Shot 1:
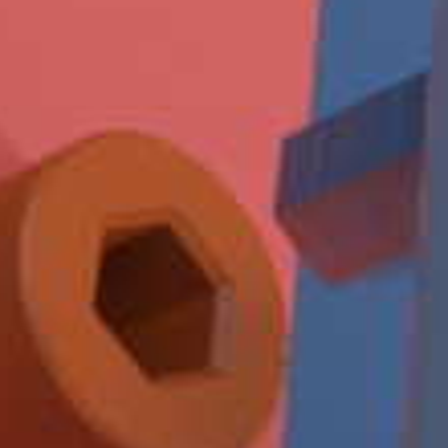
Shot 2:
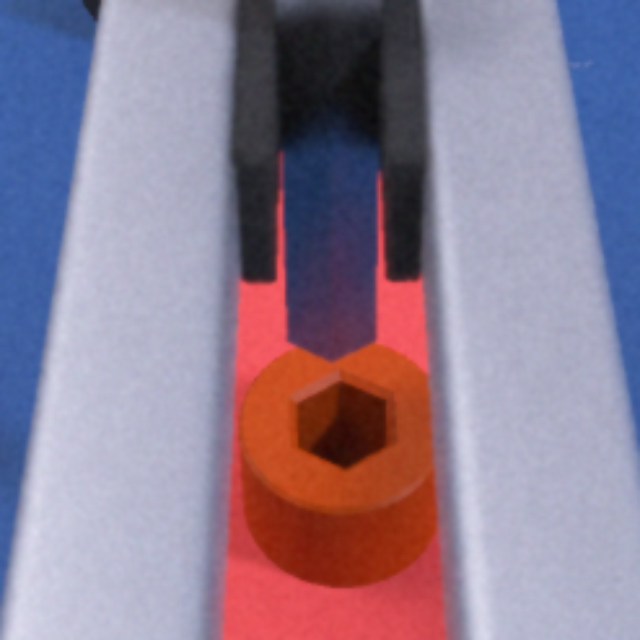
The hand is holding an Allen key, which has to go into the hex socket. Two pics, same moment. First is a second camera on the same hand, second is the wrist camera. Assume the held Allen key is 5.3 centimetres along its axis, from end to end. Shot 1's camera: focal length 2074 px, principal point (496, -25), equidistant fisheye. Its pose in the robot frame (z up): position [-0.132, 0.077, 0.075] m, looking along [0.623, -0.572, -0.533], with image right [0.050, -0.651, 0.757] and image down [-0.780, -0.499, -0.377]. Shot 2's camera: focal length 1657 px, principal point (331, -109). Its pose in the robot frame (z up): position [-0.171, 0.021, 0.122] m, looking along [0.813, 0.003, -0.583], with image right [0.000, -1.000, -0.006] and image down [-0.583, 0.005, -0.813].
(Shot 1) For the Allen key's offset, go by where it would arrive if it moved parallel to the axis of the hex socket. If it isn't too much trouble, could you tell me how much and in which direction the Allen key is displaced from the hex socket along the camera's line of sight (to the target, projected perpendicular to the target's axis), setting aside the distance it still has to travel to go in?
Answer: 1 mm toward the camera
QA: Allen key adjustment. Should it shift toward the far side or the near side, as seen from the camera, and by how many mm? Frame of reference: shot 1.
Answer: Far side, 1 mm
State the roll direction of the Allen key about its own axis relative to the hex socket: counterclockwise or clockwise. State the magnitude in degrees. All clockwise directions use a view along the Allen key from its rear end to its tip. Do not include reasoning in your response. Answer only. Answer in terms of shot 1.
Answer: 2 degrees clockwise
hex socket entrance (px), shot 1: (165, 295)
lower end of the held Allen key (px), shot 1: (325, 213)
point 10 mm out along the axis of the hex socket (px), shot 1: (306, 235)
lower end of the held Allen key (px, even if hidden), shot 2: (331, 325)
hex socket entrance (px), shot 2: (342, 418)
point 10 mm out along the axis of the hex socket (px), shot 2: (342, 342)
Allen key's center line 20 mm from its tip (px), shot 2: (329, 146)
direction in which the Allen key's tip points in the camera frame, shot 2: [0.01, 0.81, 0.58]
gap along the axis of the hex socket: 12 mm
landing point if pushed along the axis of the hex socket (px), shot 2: (332, 418)
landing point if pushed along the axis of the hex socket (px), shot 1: (152, 288)
